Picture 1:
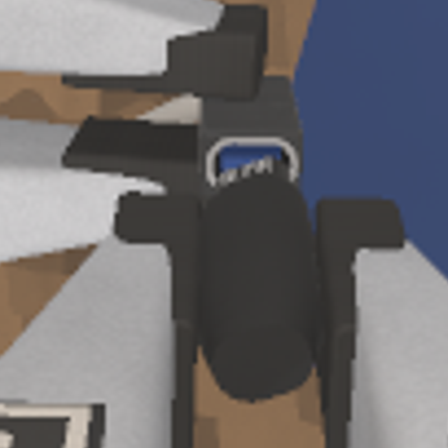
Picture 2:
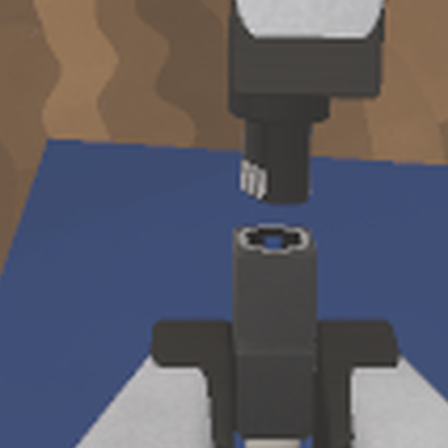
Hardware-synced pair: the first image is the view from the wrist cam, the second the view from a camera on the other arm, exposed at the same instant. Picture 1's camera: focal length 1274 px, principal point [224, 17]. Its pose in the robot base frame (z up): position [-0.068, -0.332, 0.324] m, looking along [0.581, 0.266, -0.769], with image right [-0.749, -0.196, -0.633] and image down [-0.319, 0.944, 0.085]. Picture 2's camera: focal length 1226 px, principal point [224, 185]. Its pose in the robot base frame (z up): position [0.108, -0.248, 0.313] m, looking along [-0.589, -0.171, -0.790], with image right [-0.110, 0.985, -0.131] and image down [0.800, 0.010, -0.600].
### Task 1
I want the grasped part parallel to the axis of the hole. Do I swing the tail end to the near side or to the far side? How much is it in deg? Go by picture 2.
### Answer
2° to the far side

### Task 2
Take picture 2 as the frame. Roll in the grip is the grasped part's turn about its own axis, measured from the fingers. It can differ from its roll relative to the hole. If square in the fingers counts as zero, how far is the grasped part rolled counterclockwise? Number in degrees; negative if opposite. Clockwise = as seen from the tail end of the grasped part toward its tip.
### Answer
22

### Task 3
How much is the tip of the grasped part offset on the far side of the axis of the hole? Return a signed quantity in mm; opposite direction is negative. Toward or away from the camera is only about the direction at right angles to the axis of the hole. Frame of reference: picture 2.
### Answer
0.0

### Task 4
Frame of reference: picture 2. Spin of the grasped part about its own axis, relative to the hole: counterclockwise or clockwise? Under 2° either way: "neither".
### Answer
counterclockwise

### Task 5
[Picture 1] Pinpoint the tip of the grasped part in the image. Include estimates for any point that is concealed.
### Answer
[253, 184]

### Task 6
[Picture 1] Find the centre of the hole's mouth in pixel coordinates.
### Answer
[251, 166]

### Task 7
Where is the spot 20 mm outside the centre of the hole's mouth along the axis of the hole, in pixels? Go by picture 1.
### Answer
[260, 234]

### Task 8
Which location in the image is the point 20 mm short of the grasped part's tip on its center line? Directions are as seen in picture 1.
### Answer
[257, 260]

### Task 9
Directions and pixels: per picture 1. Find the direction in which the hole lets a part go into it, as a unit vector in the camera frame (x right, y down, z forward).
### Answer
[-0.03, -0.30, 0.95]

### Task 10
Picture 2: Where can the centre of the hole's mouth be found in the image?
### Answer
[273, 238]

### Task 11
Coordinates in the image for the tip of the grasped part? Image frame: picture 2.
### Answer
[275, 195]

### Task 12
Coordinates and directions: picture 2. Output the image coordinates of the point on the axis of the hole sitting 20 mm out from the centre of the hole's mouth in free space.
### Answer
[275, 75]

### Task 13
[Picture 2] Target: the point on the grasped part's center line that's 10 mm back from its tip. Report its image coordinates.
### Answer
[278, 114]

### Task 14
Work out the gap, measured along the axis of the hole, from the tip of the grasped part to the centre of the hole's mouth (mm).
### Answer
5.3

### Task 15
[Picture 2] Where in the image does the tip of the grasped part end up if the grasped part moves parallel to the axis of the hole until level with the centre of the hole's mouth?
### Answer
[275, 238]

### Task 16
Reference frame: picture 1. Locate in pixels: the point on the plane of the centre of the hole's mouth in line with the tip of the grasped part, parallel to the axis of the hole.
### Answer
[251, 167]
